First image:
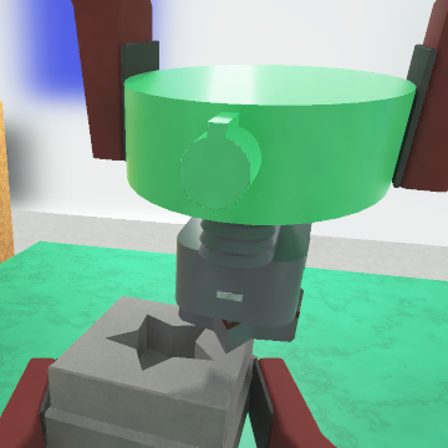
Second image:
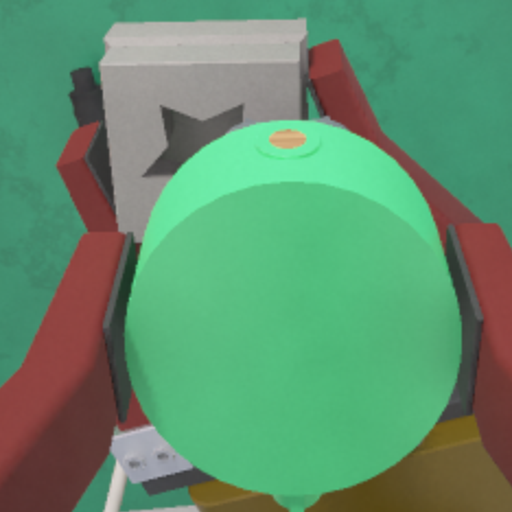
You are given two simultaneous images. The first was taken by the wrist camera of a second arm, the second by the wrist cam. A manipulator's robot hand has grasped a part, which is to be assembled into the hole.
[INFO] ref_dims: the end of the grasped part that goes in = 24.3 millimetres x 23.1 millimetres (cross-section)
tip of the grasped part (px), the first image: (237,321)
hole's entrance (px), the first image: (163,340)
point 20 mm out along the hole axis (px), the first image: (166,258)
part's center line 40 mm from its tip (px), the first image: (259,129)
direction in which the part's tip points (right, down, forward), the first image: [0.00, 0.86, 0.51]
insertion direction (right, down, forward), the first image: [-0.02, 0.91, 0.41]
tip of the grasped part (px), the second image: (288,163)
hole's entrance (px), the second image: (205,156)
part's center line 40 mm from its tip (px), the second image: (292,315)
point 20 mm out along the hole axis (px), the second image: (193,206)
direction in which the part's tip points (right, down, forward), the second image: [0.00, -0.48, 0.88]
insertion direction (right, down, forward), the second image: [0.02, -0.37, 0.93]
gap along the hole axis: 7.3 mm
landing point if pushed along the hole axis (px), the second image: (288,147)
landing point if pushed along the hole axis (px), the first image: (234,350)
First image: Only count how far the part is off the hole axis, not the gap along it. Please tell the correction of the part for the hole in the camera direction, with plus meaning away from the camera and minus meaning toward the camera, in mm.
+1.8 mm
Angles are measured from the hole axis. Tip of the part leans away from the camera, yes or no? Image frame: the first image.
Yes
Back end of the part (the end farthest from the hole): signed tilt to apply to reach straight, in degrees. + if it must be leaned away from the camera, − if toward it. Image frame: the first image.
7°
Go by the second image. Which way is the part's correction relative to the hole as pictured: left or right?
Left
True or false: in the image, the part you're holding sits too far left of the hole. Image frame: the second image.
False
